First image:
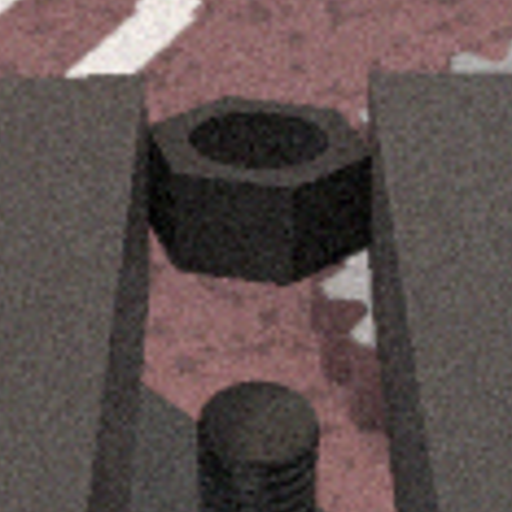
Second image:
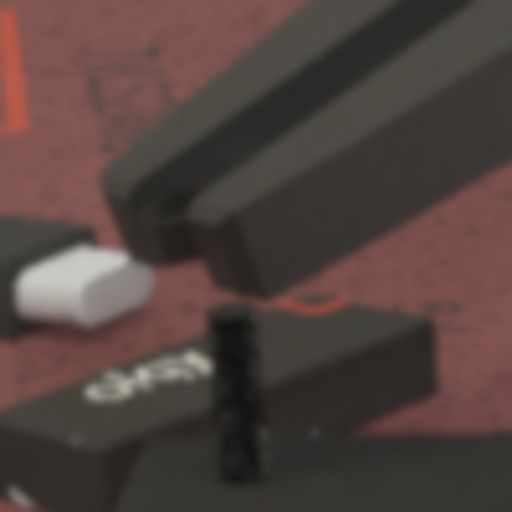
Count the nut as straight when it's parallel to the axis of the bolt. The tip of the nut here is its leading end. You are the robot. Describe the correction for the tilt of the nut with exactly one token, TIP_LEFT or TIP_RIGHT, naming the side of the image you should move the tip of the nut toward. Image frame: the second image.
TIP_LEFT

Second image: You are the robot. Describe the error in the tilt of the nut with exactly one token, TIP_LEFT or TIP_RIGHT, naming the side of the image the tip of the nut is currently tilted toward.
TIP_RIGHT

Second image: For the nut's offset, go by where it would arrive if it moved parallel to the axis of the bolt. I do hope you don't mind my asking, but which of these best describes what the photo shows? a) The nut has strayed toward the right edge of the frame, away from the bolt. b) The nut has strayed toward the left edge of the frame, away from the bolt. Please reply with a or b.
b

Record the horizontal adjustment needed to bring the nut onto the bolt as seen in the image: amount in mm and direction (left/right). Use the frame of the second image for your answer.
2.9 mm right

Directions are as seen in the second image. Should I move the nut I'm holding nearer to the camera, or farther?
I should move it farther.

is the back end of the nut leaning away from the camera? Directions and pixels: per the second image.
no

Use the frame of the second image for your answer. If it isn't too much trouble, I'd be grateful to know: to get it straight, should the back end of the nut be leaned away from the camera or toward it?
Away
